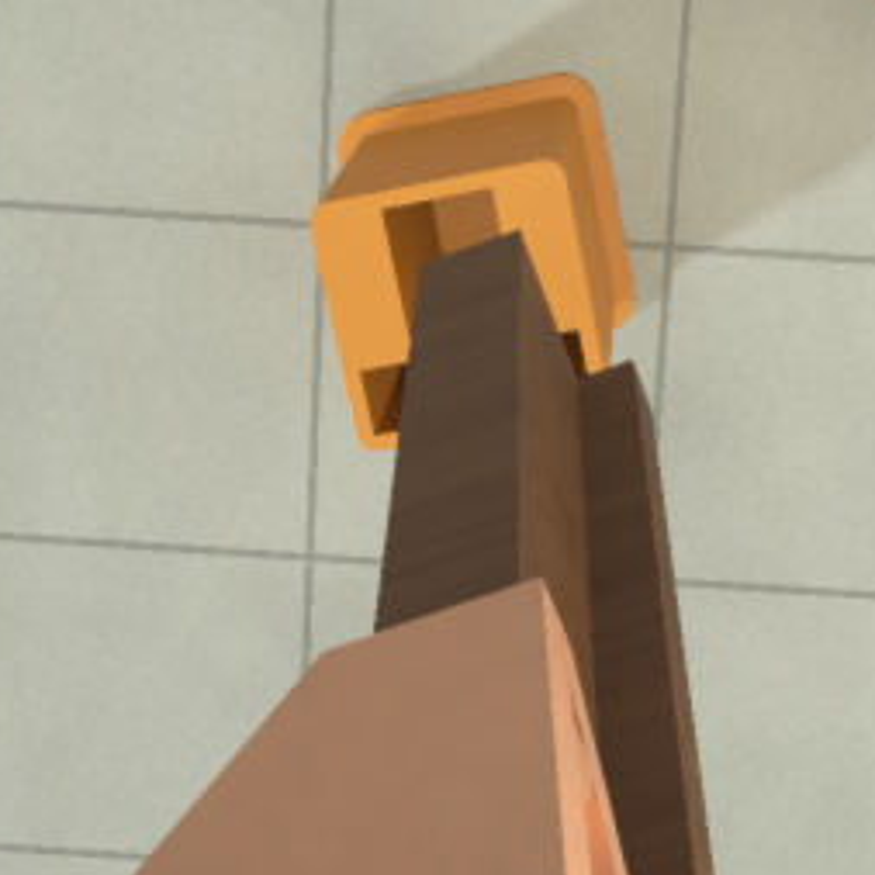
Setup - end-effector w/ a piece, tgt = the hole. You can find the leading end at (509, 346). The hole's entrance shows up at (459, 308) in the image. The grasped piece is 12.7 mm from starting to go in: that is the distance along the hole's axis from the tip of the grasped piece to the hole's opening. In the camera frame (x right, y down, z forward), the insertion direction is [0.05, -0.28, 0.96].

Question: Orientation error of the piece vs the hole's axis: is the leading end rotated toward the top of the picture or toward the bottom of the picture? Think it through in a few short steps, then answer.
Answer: Leading end at (509, 346)
50 mm back along its center line: (505, 577)
If it were straight, that would be at (469, 516)
The difference has a component of 61.0 px toward the bottom of the picture
At about 15.05 px/mm, that's 61.0 / 15.05 = 4.1 mm
Its back end leans asin(4.1 / 50) = 5° that way, so its leading end points toward the top of the picture
Answer: up

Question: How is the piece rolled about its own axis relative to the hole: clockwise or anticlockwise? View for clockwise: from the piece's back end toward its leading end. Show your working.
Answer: Across its leading end, its midline runs from (410, 381) to (608, 311)
Matched to the hole, that would run from (405, 367) to (613, 326)
So it's rolled about 9° anticlockwise
Answer: anticlockwise

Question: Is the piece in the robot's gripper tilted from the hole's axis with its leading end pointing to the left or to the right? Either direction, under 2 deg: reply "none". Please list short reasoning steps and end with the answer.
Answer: Leading end at (509, 346)
50 mm back along its center line: (505, 577)
If it were straight, that would be at (469, 516)
The difference has a component of 35.5 px to the right
At about 15.67 px/mm, that's 35.5 / 15.67 = 2.3 mm
Its back end leans asin(2.3 / 50) = 3° that way, so its leading end points to the left
Answer: left

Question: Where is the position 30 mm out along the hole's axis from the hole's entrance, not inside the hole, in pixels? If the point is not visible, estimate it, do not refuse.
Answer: (432, 389)

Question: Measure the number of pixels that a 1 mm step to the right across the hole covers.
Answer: 11.8

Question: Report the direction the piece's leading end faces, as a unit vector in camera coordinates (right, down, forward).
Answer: [0.00, -0.36, 0.93]

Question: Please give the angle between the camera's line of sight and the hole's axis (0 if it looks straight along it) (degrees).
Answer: 12 deg

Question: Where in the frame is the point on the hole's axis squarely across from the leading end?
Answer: (449, 340)

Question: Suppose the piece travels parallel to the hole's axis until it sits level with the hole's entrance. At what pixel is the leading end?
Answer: (516, 314)
